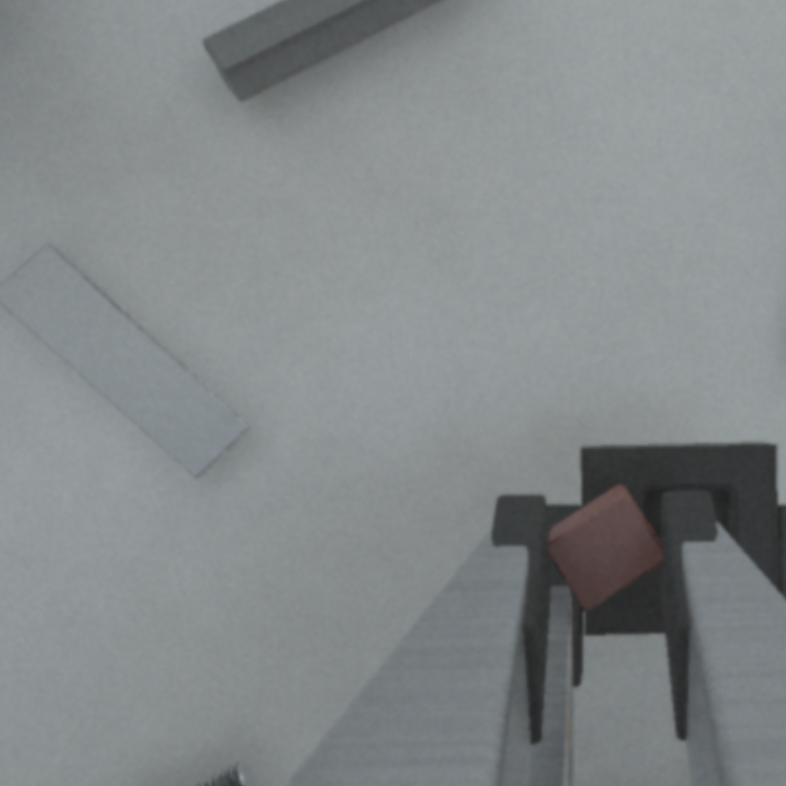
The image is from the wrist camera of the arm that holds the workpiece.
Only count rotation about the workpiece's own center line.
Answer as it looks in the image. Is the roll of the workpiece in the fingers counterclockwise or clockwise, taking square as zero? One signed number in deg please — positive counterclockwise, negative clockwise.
32
